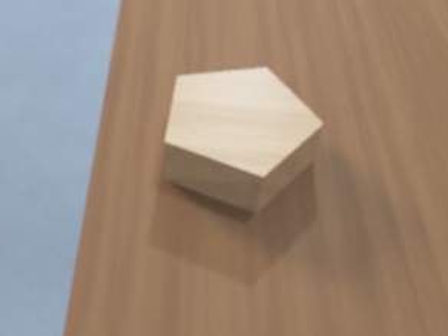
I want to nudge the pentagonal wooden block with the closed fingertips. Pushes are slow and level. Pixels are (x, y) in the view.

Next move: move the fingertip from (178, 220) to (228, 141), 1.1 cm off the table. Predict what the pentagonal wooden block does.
It slides along with almost no turn.
